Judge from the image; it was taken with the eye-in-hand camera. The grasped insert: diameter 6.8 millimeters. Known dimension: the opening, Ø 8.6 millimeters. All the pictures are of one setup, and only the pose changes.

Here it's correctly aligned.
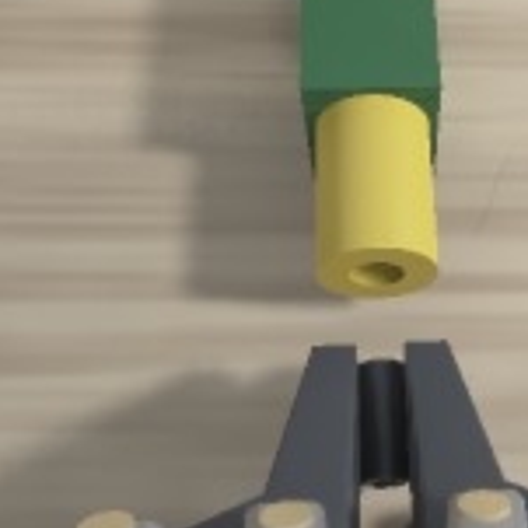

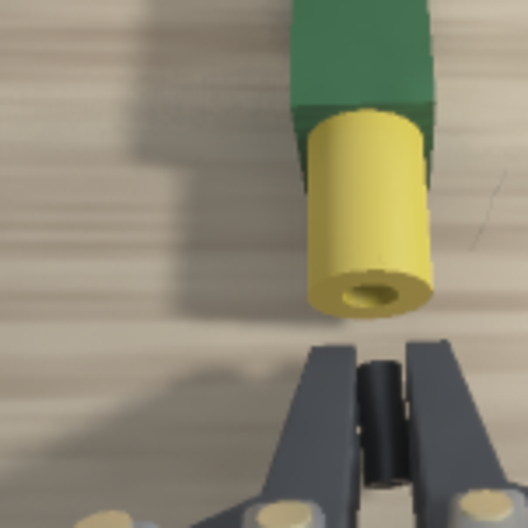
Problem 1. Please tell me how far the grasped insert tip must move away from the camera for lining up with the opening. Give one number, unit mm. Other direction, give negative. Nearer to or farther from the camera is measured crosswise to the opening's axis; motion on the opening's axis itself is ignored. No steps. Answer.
-1.7

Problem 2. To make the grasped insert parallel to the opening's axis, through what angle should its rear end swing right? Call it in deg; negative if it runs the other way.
-2.8

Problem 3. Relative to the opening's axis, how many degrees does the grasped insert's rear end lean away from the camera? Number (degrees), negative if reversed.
+2.6

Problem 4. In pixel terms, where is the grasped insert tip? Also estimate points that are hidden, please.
(378,366)

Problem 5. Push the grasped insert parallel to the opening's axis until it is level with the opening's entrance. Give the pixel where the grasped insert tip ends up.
(375,300)

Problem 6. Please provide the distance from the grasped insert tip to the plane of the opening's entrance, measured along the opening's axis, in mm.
10.6

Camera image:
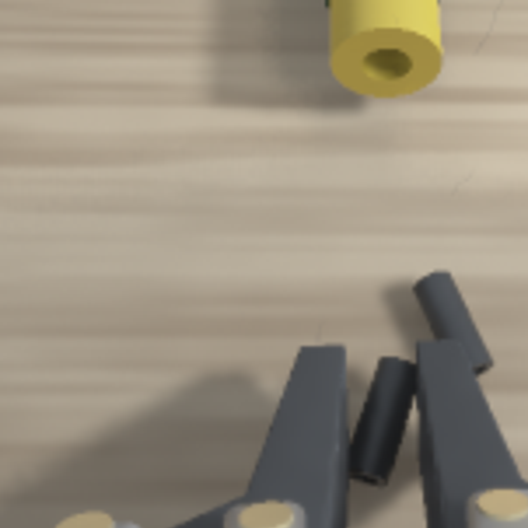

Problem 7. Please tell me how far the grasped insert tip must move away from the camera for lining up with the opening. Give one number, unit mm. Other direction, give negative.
-5.0

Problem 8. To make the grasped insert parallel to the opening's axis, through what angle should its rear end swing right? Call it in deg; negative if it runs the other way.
+19.5

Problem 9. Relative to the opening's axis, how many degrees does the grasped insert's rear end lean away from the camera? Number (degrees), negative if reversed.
-1.9

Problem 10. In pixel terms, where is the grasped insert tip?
(400,366)

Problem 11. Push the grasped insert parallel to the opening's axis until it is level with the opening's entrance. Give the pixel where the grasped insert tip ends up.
(387,82)

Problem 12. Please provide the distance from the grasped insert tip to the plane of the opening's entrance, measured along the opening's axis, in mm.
51.9

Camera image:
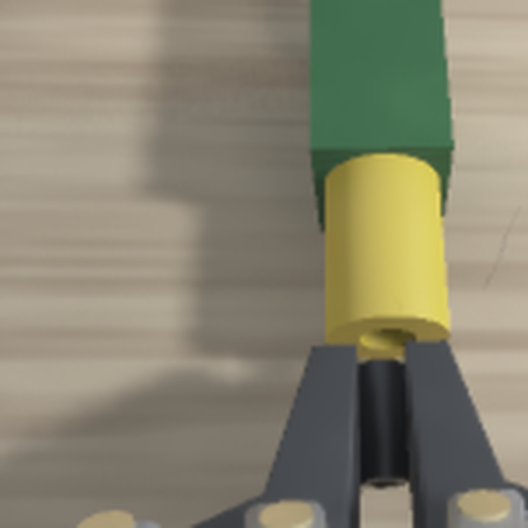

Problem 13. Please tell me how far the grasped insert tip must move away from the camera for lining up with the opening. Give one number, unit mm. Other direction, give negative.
+2.0

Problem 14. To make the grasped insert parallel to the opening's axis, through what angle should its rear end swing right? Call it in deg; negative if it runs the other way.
0.0

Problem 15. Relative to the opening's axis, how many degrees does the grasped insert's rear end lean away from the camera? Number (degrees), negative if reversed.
0.0

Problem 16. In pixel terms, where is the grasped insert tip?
(381,365)

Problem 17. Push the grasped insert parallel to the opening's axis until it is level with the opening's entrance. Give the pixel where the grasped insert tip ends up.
(379,334)

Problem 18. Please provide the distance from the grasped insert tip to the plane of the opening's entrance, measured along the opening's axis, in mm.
4.9

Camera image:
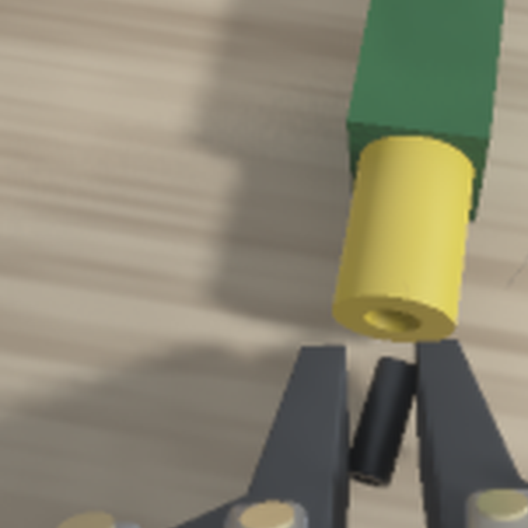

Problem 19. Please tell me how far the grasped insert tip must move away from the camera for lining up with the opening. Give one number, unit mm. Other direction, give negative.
+0.2

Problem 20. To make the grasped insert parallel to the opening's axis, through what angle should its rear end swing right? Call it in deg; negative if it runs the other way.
+8.0

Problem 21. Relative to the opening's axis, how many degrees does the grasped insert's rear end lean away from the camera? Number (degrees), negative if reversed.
0.0

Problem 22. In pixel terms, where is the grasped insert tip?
(399,366)

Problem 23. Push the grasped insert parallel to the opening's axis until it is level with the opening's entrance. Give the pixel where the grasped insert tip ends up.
(405,322)

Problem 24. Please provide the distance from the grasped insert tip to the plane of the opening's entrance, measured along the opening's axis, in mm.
7.1

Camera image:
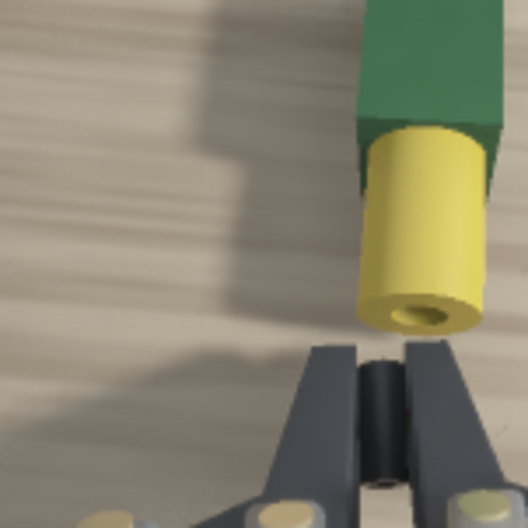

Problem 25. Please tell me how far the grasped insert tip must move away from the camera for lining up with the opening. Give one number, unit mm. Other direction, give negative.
-1.6

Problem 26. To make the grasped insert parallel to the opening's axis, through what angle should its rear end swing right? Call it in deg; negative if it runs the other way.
-4.4

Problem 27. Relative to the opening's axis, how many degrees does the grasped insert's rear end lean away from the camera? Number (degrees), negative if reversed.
-0.4

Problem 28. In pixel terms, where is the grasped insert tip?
(382,366)

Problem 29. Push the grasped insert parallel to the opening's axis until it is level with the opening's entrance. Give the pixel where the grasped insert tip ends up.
(385,318)

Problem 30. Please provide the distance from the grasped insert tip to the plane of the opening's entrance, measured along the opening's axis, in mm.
7.5

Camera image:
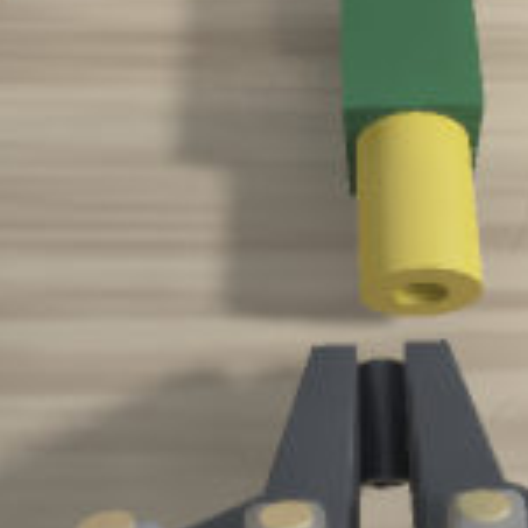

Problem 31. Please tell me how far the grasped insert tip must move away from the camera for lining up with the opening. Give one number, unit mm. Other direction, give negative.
+0.5

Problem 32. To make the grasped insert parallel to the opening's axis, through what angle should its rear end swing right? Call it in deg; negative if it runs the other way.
0.0

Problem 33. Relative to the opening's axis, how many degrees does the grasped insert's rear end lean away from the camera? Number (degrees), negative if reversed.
0.0

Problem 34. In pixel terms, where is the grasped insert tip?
(380,365)

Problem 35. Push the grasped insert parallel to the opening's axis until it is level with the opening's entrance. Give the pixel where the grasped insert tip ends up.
(378,294)

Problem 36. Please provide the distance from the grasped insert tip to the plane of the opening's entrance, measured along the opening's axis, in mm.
11.4

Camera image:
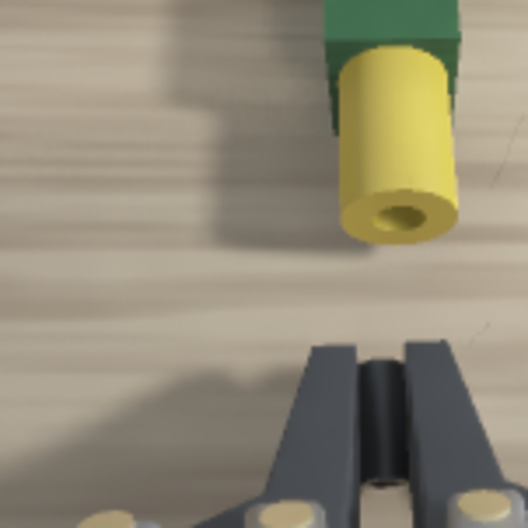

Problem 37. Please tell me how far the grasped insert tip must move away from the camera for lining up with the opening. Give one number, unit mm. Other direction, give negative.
-0.3

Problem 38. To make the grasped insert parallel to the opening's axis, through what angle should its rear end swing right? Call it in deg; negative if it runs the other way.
0.0

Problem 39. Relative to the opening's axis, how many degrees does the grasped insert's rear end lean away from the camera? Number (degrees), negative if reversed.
0.0

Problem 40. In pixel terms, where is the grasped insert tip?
(381,365)

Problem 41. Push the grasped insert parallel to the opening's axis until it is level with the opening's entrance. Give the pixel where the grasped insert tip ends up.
(375,221)

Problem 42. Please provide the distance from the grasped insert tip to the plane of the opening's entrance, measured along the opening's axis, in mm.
24.3
